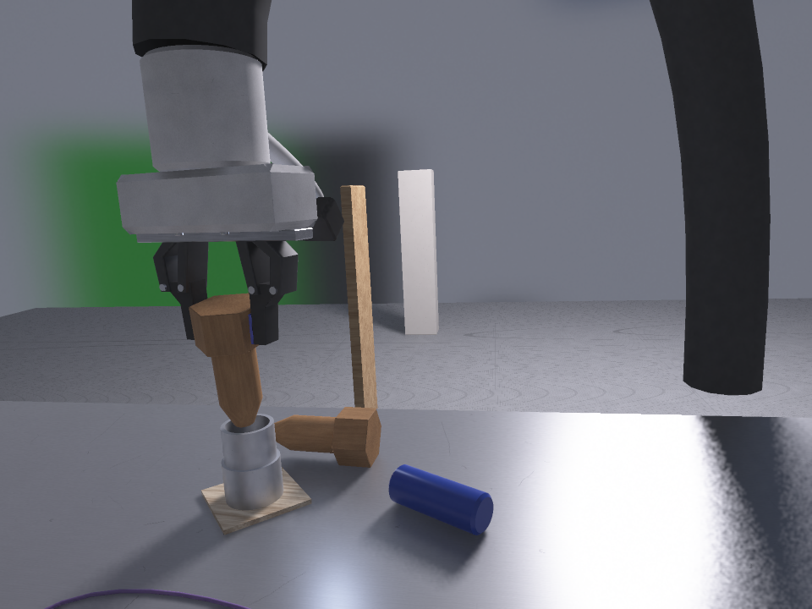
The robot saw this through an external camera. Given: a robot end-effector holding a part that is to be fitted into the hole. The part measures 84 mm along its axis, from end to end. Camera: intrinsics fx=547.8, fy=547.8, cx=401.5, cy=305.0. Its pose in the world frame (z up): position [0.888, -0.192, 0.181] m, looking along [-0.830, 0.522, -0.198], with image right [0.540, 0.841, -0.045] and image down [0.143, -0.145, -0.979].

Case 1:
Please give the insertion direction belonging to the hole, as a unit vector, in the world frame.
[0.00, 0.00, -1.00]
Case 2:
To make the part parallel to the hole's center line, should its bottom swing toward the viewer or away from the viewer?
toward
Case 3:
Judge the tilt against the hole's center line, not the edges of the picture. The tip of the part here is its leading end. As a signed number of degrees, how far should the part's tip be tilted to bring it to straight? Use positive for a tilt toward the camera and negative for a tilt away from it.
+8°
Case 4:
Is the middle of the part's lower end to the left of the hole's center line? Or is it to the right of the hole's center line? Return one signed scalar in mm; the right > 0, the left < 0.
-1.7
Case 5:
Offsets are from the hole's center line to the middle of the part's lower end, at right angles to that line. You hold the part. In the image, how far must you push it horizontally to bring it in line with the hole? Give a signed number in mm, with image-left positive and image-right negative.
-1.7 mm
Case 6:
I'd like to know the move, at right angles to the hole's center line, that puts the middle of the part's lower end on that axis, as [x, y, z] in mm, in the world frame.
[-0.7, 1.9, 0.0]
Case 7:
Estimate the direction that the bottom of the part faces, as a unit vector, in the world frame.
[-0.12, 0.07, -0.99]
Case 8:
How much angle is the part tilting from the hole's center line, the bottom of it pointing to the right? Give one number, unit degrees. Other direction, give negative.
+2
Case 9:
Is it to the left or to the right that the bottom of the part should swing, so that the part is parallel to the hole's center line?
left
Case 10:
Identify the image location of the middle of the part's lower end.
[244, 421]
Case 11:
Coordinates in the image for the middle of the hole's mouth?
[247, 423]
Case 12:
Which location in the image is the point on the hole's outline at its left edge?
[224, 427]
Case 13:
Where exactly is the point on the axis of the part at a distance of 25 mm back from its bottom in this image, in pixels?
[239, 388]
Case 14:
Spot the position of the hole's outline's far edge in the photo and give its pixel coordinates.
[246, 415]
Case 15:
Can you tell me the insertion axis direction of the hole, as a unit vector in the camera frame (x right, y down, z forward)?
[0.05, 0.98, 0.20]
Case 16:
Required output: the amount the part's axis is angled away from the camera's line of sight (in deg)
60
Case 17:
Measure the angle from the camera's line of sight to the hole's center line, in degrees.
68
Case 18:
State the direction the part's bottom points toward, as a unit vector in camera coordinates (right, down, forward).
[0.04, 0.94, 0.34]
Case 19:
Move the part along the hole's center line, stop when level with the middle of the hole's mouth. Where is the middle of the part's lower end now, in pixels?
[244, 424]
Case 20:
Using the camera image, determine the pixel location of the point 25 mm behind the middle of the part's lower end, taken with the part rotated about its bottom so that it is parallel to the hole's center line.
[240, 386]
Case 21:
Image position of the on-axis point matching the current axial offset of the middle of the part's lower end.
[247, 420]
